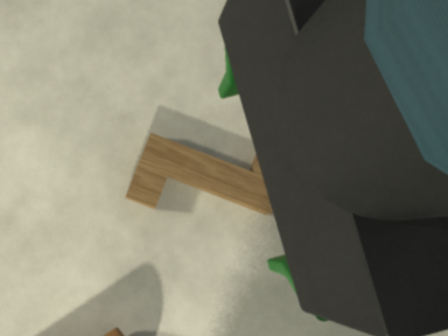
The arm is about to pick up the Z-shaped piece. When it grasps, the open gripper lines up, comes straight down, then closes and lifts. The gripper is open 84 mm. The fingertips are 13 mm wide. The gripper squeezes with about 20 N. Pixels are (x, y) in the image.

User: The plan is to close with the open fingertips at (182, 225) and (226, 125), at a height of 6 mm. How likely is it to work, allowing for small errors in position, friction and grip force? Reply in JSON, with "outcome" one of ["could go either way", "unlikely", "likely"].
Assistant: {"outcome": "likely"}
